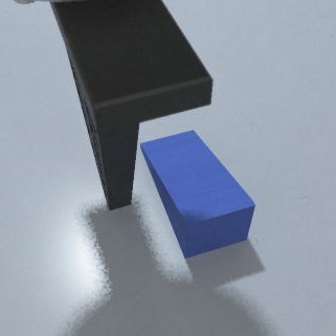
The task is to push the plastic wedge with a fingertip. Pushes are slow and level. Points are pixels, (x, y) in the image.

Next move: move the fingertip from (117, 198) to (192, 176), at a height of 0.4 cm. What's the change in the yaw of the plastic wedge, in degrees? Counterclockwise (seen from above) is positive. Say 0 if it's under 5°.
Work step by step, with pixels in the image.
In the image, it goes mostly right.
The center of mass is at (196, 192). Projected to the push's height, it's at (196, 198).
The push's line passes above the center of mass.
Pushing right, above the center of mass, turns it clockwise.
Answer: -23
